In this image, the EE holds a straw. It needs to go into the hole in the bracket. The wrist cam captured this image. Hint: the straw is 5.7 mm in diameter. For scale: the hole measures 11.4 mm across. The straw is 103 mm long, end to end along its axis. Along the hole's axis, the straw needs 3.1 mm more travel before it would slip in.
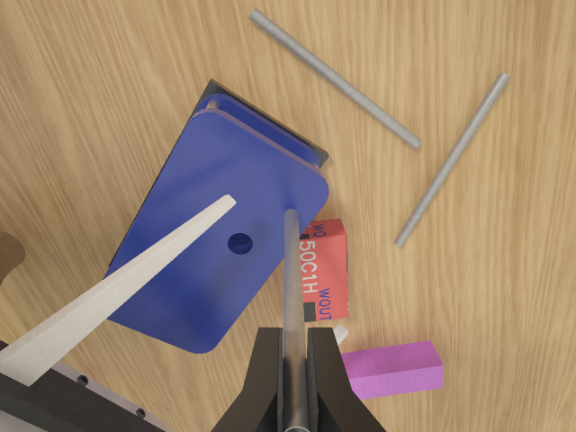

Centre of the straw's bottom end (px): (291, 214)
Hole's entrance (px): (240, 243)
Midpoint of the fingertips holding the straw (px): (294, 358)
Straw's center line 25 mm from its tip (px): (291, 243)
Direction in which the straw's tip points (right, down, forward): [0.00, -0.42, 0.91]
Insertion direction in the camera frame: [-0.06, -0.47, 0.88]
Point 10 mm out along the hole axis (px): (239, 256)
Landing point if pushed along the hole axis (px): (290, 211)
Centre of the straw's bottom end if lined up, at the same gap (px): (239, 247)
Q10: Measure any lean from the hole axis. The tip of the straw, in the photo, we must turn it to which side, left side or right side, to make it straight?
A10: left
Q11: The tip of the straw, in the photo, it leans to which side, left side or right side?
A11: right
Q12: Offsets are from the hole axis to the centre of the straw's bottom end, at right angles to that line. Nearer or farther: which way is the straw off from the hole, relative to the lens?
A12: Nearer
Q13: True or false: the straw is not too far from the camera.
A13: True
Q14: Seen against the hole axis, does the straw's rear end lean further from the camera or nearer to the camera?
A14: Nearer
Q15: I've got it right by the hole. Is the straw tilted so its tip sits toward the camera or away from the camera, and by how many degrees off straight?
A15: Tip away from the camera, 3°
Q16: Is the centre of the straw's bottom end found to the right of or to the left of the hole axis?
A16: Right
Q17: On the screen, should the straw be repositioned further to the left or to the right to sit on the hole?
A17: It should be repositioned further to the left.
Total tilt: 4 deg
